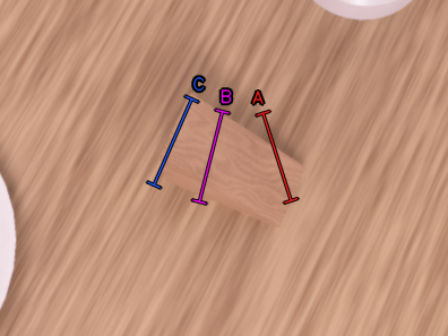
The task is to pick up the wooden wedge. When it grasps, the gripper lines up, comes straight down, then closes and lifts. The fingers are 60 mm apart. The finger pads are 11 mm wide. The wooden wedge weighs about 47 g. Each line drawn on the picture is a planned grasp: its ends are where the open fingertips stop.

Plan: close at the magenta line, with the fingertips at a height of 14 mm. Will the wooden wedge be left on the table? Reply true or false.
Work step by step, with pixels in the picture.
Open fingertips: [199, 201] and [222, 111]
Way in: clear.
The fingers overlap it by 24 mm from their tips.
Width at the pads: 44 mm
Once gripped, the pads press on it about 10° from head-on.
Weight: about 47 g
Center of mass: [218, 159], 6 mm horizontally from the middle of where it's gripped
The pads can hold that.
Answer: false
